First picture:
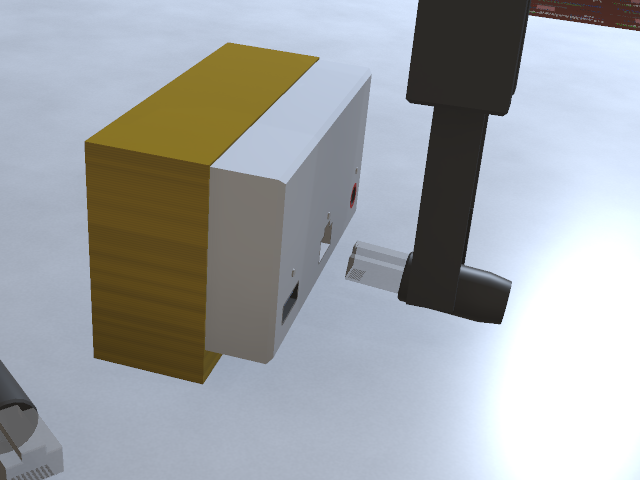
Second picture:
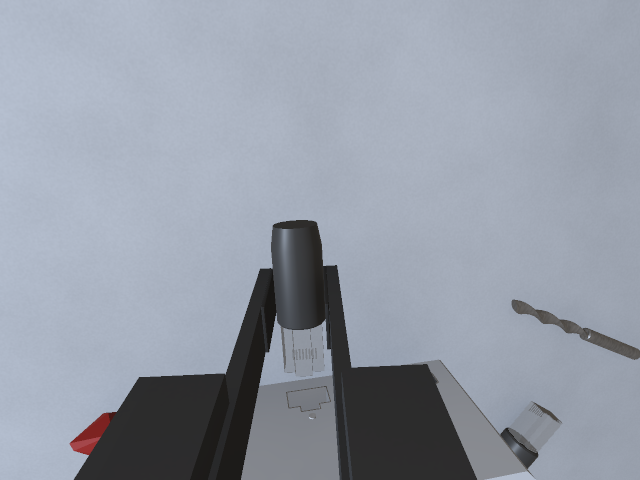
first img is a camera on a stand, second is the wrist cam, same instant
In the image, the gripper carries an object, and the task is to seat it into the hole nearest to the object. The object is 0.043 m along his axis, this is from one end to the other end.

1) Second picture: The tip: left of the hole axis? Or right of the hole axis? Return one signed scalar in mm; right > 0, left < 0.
-0.4
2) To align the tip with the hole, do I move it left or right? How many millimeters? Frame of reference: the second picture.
right, 0.4 mm
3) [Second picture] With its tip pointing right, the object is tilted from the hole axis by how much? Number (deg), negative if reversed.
0
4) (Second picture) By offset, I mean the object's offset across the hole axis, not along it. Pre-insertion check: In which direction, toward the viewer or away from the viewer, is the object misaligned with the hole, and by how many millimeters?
Away from the viewer, 4.0 mm
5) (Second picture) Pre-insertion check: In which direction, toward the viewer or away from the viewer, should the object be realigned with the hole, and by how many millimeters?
Toward the viewer, 4.0 mm
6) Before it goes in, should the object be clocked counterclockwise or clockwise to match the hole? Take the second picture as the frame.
counterclockwise
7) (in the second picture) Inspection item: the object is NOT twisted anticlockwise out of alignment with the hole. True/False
True
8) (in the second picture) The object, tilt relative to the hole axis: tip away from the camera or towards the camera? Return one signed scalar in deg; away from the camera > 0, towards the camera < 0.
-4
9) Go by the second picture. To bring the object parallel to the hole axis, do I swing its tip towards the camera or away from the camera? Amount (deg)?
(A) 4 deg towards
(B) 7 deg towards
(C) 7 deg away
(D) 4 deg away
D
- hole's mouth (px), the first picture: x=325, y=242
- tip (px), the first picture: x=351, y=261
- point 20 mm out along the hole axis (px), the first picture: x=396, y=257
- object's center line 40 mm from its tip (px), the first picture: x=494, y=299
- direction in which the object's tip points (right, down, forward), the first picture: [-0.95, -0.25, 0.17]
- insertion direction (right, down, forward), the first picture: [-0.96, -0.20, 0.19]
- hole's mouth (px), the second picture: x=308, y=396
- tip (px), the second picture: x=304, y=366
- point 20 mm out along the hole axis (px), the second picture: x=304, y=337
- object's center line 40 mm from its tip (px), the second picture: x=295, y=235
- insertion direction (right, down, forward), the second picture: [0.05, 0.95, 0.31]
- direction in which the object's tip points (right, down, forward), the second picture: [0.05, 0.97, 0.25]
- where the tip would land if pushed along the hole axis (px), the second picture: x=306, y=388
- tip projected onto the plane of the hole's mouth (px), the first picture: x=324, y=255
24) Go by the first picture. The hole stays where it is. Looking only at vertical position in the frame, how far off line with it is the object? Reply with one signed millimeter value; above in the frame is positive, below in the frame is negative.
-3.6 mm
